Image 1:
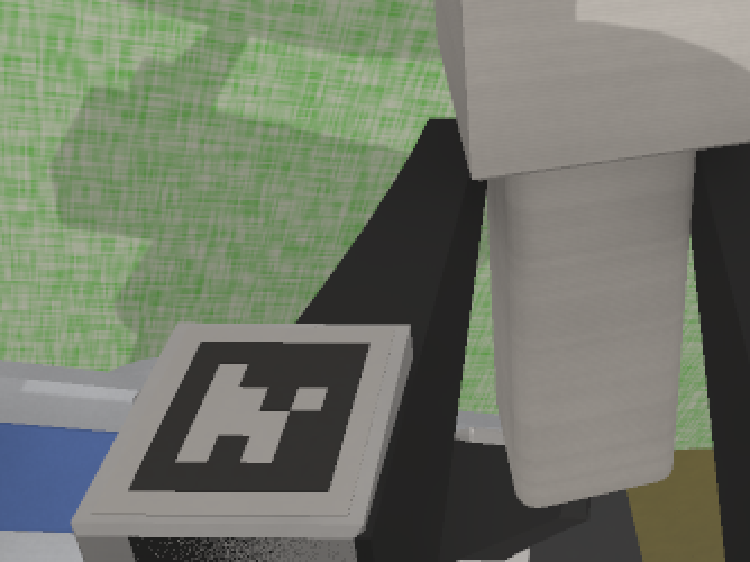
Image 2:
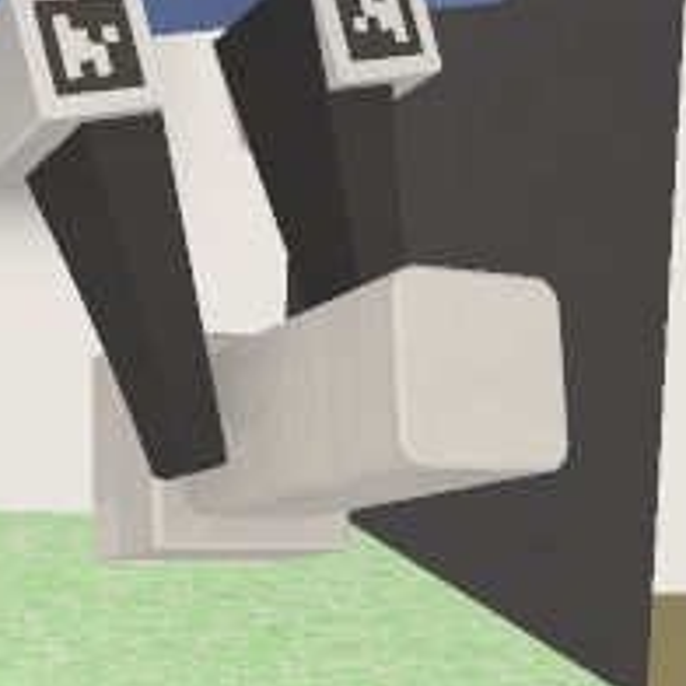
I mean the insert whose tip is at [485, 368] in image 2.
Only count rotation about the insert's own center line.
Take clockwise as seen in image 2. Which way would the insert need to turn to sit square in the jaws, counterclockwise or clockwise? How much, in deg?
counterclockwise, 15°

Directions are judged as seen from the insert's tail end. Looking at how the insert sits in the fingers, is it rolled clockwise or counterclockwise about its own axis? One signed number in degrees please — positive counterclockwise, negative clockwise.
15

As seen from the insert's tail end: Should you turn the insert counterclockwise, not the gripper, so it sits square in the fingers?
no
